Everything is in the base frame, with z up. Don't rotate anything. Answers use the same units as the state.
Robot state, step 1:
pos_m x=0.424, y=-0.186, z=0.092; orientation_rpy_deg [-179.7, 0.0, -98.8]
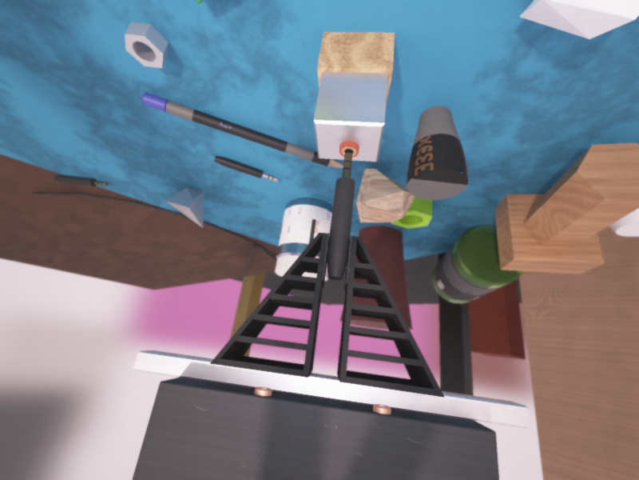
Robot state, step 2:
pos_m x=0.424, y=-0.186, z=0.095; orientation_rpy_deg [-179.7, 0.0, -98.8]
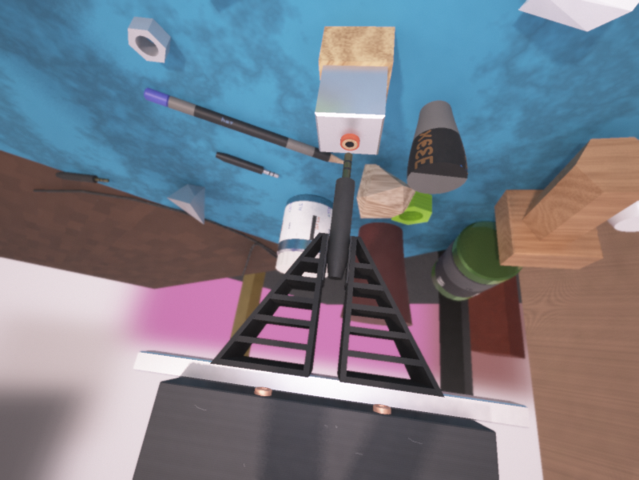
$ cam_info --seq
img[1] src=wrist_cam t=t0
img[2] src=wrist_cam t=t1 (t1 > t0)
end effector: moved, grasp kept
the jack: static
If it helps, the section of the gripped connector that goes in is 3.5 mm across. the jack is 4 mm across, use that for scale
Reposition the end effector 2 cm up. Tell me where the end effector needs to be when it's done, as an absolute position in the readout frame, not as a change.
x=0.424, y=-0.186, z=0.115
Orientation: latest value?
[-179.7, 0.0, -98.8]
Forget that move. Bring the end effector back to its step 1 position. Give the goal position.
x=0.424, y=-0.186, z=0.092
